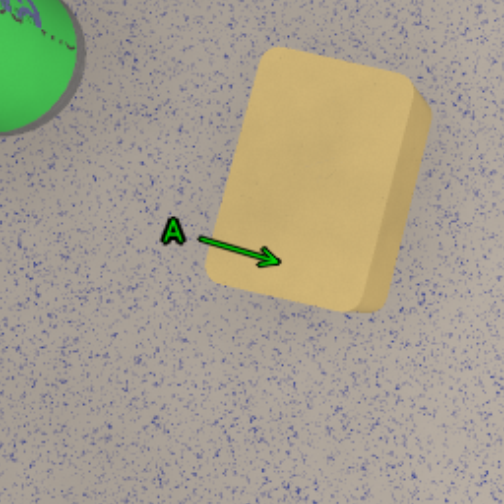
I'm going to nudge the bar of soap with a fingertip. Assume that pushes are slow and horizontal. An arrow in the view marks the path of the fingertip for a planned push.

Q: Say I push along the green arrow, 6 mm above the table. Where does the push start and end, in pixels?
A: From [200, 238] to [276, 261]

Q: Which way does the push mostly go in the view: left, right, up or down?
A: right

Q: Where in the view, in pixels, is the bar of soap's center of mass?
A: [326, 185]

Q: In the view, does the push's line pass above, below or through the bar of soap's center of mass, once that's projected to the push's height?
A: Below it

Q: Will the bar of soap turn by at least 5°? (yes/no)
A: yes
